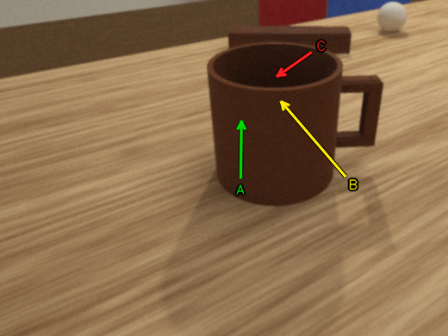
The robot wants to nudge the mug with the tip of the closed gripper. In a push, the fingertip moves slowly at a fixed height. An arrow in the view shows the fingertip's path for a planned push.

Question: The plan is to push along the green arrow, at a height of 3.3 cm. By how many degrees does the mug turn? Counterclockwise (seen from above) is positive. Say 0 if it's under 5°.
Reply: -46
